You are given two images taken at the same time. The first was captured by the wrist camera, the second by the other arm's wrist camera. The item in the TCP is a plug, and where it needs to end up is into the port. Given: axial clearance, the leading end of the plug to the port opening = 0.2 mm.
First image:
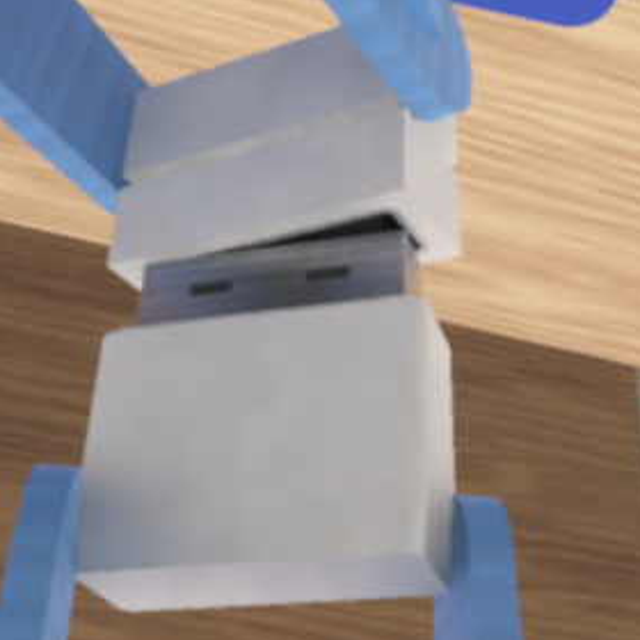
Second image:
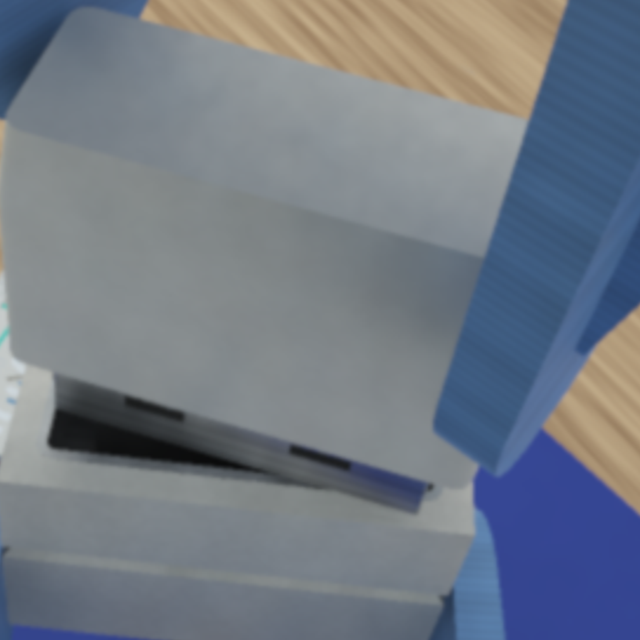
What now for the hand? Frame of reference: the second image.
Twist the plug 11° anticlockwise, as seen from its rear end. Then guide it straight in.
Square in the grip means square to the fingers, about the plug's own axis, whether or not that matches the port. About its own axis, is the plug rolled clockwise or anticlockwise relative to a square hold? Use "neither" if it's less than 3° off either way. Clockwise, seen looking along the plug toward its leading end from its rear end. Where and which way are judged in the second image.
anticlockwise
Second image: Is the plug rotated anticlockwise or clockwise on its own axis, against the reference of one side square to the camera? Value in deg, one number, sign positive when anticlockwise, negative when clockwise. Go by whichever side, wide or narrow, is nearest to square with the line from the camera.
-8
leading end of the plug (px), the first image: [281, 263]
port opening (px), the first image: [281, 260]
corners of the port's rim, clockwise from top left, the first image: [146, 272], [390, 210], [423, 247], [186, 304]
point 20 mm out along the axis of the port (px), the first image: [268, 457]
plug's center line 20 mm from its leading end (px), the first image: [268, 459]
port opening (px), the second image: [245, 425]
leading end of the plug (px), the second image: [245, 422]
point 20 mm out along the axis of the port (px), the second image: [274, 248]
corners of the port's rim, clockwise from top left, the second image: [66, 360], [431, 403], [433, 493], [45, 448]
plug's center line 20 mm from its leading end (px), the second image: [272, 248]
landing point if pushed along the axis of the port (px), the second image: [245, 424]
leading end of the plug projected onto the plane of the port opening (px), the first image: [281, 260]
